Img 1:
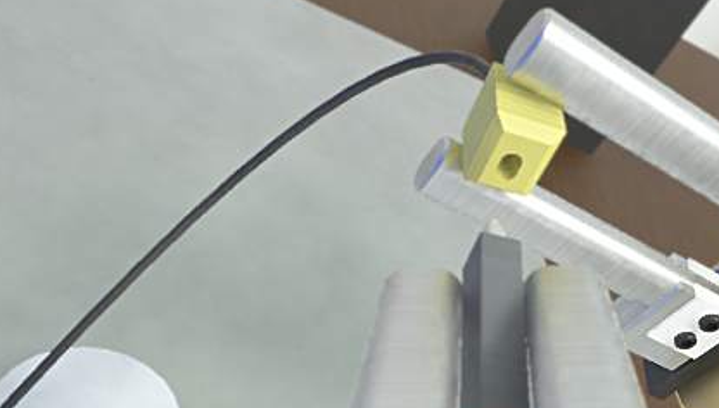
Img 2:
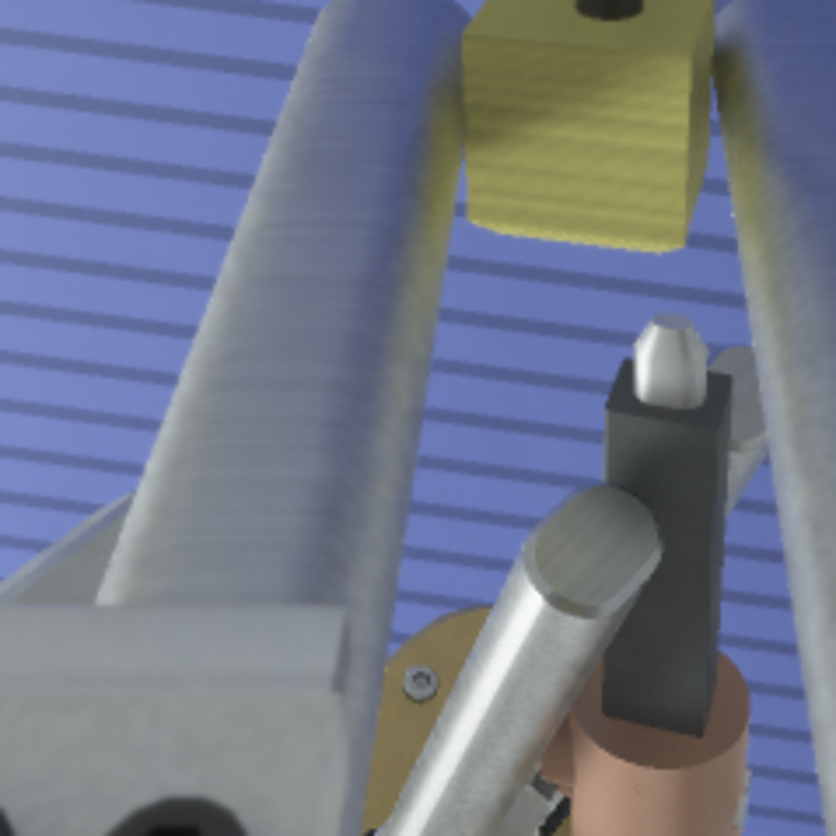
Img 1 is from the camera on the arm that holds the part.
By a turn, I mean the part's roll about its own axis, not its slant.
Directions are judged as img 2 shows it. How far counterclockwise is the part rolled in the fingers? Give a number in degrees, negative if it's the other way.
21
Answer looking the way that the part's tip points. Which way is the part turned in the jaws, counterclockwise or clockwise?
Clockwise
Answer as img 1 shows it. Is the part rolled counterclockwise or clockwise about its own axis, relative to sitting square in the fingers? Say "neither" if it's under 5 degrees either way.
Clockwise
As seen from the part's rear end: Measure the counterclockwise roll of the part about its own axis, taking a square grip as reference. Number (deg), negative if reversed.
-21
